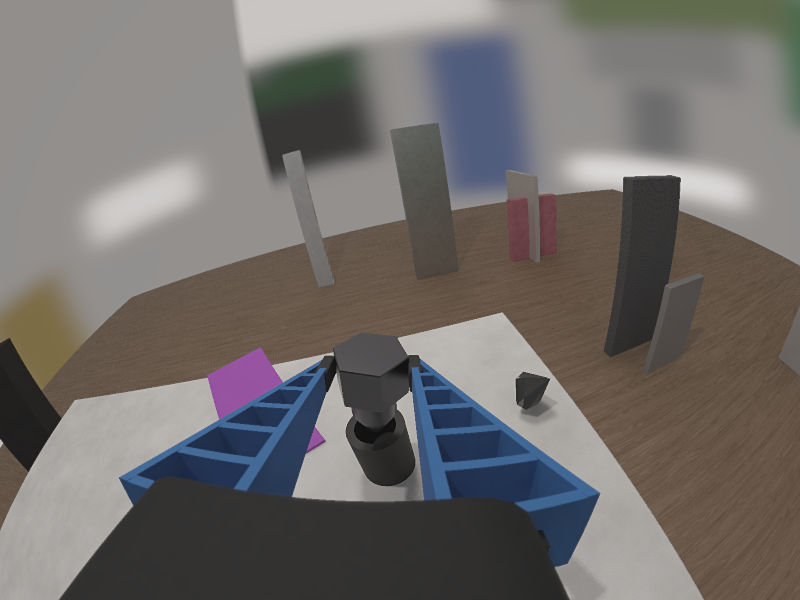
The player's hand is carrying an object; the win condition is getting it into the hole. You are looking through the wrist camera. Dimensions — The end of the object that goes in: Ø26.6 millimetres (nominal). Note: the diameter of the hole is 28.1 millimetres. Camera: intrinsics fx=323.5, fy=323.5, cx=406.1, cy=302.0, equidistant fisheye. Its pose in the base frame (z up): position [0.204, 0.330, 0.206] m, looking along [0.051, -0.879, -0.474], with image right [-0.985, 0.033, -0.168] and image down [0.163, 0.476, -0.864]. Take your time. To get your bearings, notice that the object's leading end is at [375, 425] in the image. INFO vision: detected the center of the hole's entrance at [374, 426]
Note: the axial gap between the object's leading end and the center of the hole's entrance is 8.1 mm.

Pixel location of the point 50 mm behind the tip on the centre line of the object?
[370, 363]
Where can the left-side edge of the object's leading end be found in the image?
[367, 427]
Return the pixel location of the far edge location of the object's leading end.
[373, 420]
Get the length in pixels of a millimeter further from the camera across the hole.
1.1
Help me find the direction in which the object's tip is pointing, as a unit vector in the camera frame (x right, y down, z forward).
[0.00, 0.89, 0.46]
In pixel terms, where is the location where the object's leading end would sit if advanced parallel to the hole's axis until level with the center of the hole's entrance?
[378, 433]
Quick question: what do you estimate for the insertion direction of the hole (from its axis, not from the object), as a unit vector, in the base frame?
[0.00, 0.00, -1.00]
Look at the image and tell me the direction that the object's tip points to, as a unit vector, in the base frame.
[0.17, 0.02, -0.98]
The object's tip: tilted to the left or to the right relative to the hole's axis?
Left
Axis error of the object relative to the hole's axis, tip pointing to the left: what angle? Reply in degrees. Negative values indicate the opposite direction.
+10
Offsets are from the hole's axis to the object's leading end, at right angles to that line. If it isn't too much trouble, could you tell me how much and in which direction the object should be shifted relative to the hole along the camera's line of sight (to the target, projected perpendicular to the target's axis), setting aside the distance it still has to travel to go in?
7 mm away from the camera
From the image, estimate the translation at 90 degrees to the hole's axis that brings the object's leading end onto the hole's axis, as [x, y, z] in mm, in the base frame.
[2.7, -6.3, 0.0]
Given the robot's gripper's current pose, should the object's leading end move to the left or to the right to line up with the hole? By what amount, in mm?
Left, 1 mm
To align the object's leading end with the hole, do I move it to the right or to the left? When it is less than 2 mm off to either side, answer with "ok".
ok
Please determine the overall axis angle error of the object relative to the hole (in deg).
10 degrees
